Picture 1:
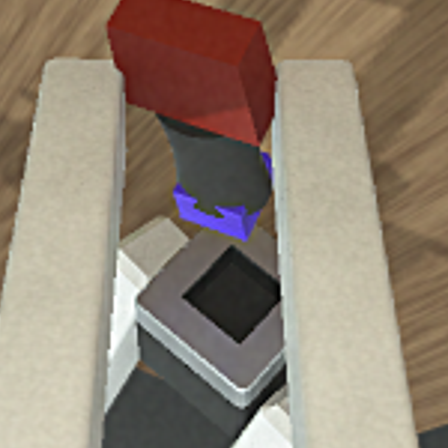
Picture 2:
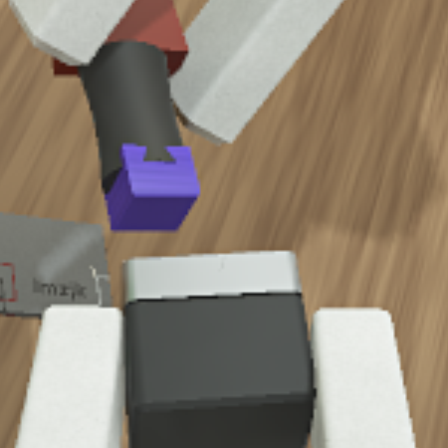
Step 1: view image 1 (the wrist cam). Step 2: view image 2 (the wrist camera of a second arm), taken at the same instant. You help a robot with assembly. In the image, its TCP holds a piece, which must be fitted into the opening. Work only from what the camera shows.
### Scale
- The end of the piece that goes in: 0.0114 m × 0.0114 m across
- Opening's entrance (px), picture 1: (235, 293)
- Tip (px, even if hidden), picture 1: (229, 201)
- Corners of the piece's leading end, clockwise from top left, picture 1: (213, 163), (273, 183), (246, 240), (184, 218)
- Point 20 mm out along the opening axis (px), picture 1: (238, 238)
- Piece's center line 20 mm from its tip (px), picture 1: (212, 135)
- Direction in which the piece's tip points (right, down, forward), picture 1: [0.12, 0.60, 0.79]
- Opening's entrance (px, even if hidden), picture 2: (205, 300)
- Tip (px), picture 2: (156, 213)
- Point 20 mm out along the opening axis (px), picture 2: (192, 192)
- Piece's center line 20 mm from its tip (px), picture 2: (132, 110)
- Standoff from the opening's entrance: 19.2 mm
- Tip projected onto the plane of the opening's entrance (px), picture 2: (166, 317)
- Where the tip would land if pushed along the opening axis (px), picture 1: (227, 255)
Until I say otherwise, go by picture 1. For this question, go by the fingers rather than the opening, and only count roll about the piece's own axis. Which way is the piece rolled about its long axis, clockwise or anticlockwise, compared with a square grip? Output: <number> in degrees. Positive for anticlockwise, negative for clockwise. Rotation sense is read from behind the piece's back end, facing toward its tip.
-25
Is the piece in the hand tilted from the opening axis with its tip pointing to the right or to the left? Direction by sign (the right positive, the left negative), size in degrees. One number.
8
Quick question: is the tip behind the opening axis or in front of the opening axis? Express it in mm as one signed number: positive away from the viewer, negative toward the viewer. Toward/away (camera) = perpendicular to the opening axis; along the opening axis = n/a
6.8
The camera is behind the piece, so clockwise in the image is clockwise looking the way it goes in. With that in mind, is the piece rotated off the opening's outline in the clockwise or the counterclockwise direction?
It's rotated off in the counterclockwise direction.
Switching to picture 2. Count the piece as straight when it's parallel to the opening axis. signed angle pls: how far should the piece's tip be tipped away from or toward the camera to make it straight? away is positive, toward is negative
-6°
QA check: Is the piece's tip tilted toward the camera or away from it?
The tip is tilted 6° away from the camera.
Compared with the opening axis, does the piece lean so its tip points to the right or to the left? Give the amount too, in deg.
6 degrees right
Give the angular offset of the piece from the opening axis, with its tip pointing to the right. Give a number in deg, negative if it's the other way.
6
